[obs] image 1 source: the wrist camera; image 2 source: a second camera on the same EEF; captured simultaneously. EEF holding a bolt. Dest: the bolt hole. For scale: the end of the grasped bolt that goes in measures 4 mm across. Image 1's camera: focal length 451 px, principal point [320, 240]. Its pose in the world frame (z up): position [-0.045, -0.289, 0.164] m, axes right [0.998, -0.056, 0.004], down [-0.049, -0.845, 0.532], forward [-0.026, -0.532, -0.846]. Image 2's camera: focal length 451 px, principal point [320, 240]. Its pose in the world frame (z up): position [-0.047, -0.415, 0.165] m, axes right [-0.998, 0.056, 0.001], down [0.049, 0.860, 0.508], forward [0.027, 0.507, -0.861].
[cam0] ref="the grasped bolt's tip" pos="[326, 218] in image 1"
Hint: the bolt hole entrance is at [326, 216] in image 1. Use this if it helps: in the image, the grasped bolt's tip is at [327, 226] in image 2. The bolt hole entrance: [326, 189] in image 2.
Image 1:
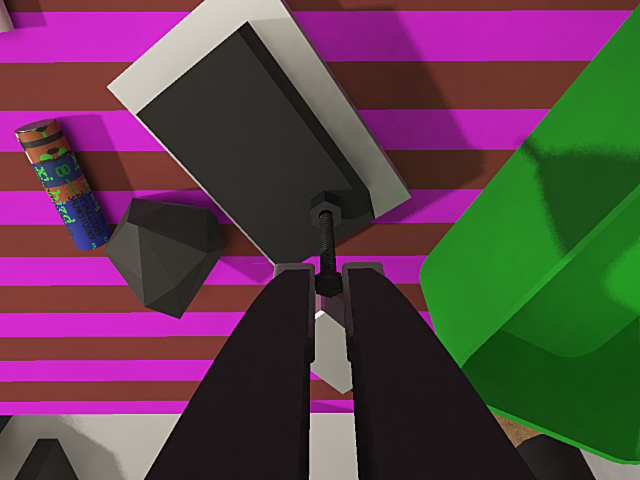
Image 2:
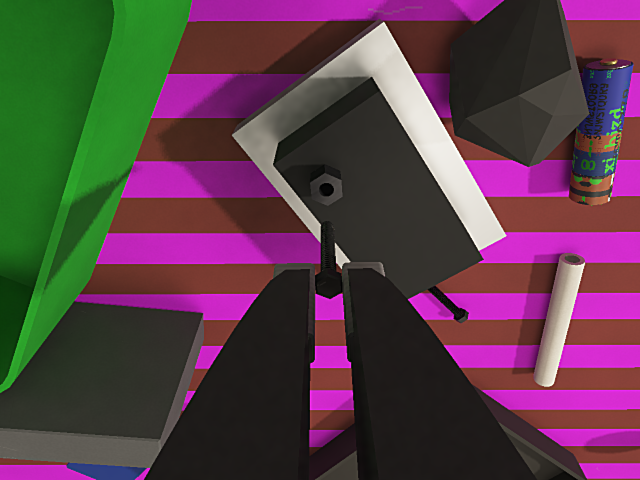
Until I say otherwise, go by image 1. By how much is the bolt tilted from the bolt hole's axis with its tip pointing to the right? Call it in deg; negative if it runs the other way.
0

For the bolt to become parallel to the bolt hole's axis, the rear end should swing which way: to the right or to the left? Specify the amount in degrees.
0°

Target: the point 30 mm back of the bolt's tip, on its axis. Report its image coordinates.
[328, 286]

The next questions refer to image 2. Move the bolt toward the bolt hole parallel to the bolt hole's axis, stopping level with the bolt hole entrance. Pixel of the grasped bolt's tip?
[326, 207]

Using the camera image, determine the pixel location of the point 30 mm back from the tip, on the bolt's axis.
[328, 286]

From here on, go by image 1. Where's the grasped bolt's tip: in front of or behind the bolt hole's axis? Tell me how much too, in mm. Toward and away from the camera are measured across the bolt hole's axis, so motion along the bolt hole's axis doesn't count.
in front, 6.1 mm

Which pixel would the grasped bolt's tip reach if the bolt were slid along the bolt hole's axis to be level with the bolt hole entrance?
[325, 199]

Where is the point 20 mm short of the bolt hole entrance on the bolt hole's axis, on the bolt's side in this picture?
[327, 251]

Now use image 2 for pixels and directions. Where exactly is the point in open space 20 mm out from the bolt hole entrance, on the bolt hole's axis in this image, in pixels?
[327, 220]

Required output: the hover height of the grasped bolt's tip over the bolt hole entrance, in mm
12.3 mm

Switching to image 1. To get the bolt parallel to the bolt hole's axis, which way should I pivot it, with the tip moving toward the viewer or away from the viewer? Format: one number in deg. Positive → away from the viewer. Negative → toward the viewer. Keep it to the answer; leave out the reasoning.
2

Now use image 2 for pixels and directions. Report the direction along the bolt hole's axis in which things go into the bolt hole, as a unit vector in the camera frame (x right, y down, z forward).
[0.00, -0.51, 0.86]
